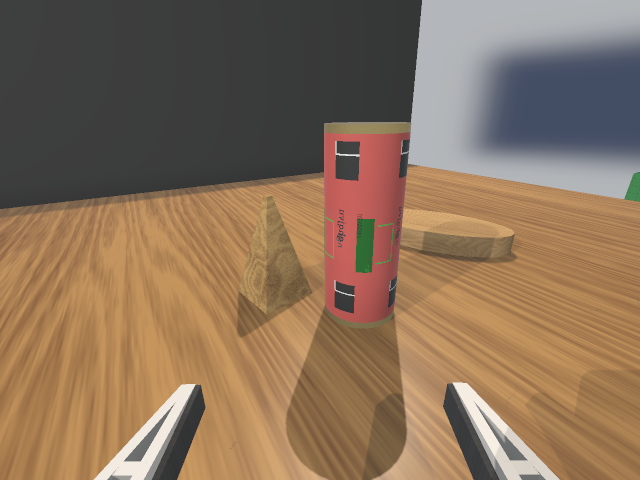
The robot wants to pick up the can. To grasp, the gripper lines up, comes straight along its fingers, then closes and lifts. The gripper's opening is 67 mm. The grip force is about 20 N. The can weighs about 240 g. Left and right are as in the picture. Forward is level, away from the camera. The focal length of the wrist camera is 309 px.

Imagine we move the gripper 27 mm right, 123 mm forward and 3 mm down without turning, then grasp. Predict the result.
A finger catches its edge, and pushes it aside.

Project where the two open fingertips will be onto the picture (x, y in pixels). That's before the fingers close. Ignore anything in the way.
[311, 239] and [414, 238]

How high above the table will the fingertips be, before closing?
64 mm
